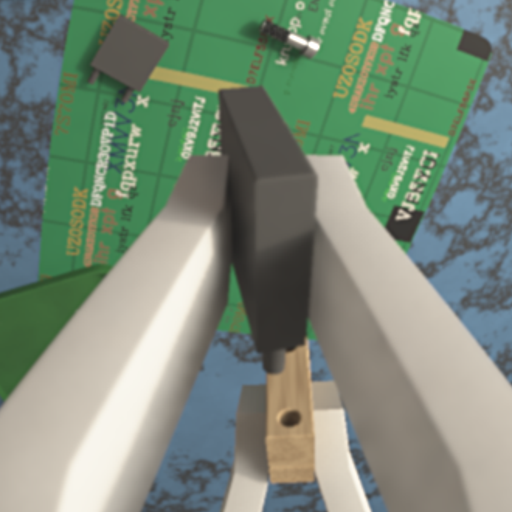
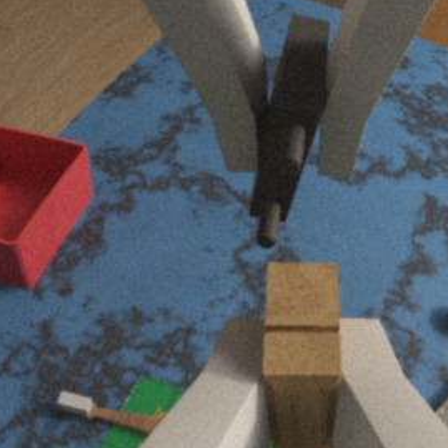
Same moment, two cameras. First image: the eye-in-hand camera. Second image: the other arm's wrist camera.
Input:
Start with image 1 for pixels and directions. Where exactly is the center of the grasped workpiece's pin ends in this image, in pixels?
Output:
(260,325)
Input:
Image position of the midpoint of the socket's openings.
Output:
(288,379)
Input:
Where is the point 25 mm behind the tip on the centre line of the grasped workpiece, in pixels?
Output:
(260,239)
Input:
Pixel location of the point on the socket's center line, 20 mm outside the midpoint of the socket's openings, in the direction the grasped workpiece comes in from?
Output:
(285,325)
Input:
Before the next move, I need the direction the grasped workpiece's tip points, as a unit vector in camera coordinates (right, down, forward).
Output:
[-0.01, 0.82, 0.57]
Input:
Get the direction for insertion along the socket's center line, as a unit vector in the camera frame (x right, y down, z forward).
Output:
[0.05, 0.85, 0.52]
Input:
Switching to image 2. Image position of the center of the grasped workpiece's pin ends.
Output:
(276,209)
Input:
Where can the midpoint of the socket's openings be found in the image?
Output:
(302,321)
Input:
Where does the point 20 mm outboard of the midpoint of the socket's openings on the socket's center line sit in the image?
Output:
(303,245)
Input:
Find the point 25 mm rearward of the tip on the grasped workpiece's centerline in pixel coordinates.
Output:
(286,133)
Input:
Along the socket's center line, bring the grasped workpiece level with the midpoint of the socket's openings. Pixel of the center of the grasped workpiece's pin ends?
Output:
(272,305)
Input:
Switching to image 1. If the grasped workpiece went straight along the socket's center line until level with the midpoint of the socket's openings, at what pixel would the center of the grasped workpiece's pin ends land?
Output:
(266,395)
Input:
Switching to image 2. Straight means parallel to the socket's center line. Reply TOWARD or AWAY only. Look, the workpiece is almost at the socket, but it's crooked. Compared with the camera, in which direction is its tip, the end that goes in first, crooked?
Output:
AWAY
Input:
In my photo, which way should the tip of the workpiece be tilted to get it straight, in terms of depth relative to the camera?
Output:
Toward the camera
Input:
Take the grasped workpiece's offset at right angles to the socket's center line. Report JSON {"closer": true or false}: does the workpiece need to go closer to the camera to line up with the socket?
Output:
{"closer": false}
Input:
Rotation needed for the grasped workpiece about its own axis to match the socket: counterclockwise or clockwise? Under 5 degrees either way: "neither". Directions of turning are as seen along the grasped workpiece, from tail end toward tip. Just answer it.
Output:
Clockwise
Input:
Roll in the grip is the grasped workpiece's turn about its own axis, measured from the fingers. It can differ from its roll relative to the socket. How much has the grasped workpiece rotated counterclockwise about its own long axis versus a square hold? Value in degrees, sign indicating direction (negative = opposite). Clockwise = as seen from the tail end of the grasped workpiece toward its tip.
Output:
13
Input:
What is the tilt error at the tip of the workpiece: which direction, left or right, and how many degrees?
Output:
Left, 3°
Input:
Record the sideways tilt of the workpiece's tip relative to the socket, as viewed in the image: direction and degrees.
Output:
Left, 3°
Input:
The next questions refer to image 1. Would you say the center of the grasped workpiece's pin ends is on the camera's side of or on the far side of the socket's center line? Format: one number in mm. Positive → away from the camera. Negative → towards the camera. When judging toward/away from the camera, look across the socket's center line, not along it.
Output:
-5.4
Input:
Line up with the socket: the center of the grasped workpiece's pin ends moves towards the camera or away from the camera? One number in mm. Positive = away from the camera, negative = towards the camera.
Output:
5.4
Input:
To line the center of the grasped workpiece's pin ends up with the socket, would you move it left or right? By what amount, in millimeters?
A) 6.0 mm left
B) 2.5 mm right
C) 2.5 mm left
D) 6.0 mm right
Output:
D
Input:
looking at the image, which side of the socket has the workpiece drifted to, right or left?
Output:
left
